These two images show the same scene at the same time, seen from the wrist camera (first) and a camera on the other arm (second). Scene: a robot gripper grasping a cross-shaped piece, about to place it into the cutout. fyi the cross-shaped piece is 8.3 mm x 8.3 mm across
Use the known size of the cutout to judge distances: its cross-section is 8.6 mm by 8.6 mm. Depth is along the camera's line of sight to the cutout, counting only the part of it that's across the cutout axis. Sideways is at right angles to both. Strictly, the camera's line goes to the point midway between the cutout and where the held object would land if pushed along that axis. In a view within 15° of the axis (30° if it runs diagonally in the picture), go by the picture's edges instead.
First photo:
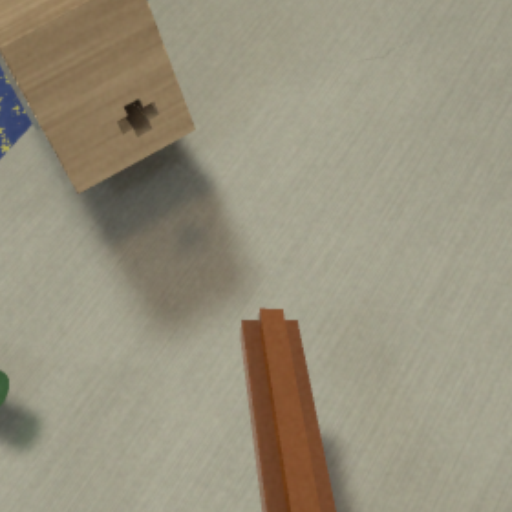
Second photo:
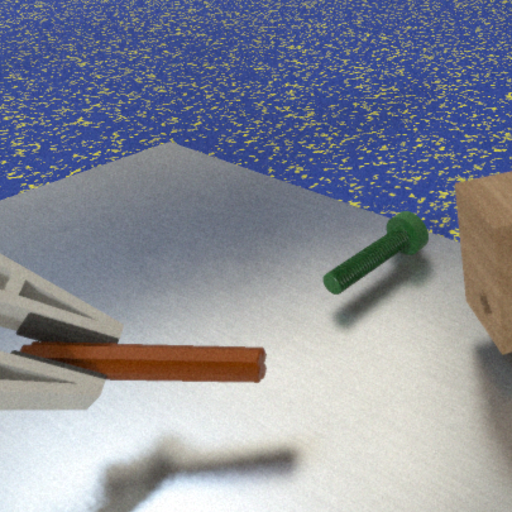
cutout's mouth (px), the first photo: (138, 118)
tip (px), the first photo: (268, 326)
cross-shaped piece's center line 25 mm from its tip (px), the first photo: (291, 469)
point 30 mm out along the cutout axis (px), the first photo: (200, 202)
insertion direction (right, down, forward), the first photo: [-0.34, -0.57, 0.75]
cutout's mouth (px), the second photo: (485, 304)
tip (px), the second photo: (262, 364)
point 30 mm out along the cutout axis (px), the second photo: (379, 334)
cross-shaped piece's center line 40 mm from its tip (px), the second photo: (90, 361)
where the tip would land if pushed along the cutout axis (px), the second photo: (482, 303)
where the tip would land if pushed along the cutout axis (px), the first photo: (128, 128)

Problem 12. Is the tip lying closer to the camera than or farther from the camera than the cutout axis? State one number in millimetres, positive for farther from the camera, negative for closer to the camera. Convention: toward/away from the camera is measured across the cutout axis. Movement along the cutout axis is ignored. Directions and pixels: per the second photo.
2.8

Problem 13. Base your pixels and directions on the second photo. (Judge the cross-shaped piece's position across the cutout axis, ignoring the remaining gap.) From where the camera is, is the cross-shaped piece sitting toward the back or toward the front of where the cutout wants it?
back

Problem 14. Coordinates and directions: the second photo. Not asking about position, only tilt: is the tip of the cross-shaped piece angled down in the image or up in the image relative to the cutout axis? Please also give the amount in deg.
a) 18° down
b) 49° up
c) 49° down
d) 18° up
a

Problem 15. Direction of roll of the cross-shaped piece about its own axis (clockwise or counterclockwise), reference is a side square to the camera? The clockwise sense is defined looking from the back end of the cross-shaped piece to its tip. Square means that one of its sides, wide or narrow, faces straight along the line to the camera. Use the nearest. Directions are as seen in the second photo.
counterclockwise

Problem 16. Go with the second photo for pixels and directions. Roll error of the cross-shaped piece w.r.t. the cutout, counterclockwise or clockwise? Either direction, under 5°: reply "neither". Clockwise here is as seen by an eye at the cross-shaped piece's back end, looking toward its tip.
clockwise

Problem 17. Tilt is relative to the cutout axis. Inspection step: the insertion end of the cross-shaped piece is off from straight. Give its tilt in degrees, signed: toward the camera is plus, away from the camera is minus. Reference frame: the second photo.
13°

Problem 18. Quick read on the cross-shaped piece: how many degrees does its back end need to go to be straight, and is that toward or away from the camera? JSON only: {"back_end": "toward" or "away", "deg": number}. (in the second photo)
{"back_end": "toward", "deg": 13}
